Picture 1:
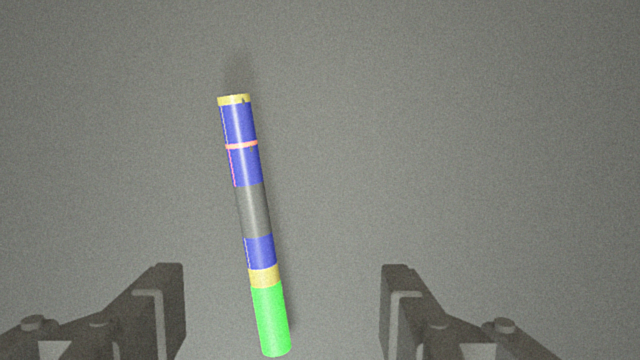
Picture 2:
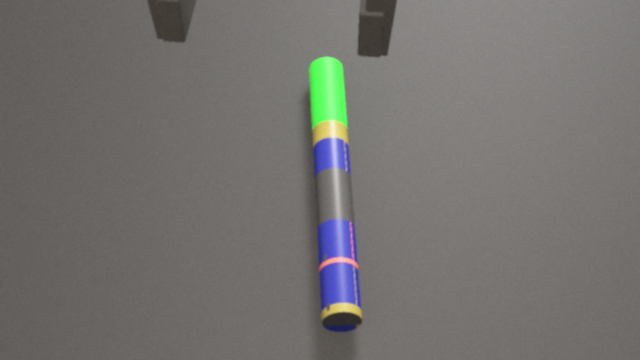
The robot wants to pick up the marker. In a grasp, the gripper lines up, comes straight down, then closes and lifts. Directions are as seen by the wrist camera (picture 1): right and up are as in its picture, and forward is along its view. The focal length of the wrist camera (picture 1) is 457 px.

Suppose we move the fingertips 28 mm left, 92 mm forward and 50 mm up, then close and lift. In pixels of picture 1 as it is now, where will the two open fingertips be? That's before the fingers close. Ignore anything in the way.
(182, 155) and (301, 156)

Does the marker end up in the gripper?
Yes.

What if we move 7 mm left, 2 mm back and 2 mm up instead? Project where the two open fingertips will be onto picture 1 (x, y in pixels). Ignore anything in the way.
(160, 294) and (357, 295)

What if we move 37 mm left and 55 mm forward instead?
(137, 267) and (277, 268)
